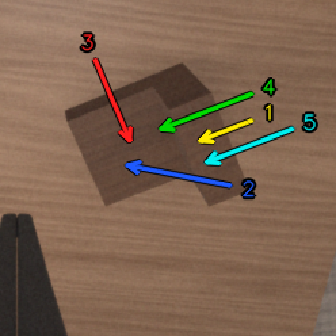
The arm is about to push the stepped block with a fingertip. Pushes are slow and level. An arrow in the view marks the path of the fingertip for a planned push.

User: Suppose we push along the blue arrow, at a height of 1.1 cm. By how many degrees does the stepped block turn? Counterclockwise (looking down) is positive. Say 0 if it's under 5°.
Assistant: -28

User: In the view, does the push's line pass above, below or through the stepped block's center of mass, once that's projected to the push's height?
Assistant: Below it

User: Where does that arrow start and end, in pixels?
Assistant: From [229, 185] to [127, 165]
